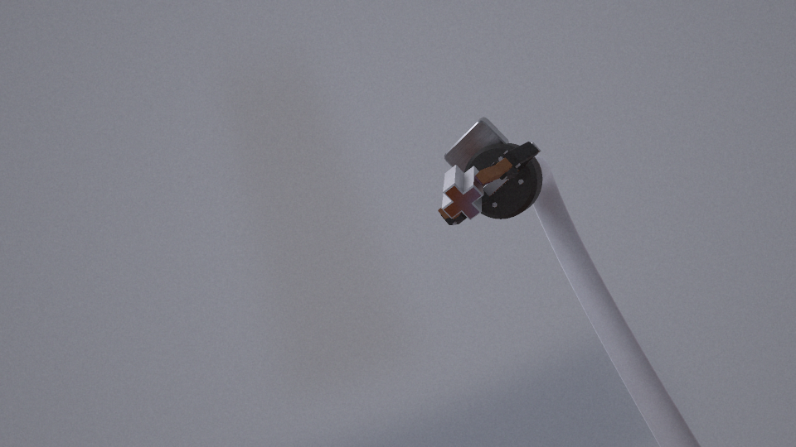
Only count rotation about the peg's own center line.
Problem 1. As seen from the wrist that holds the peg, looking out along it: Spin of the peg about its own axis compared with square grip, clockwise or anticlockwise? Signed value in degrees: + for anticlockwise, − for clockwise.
+6
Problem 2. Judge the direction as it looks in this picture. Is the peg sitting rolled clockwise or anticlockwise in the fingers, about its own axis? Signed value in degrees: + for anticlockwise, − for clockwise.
-6
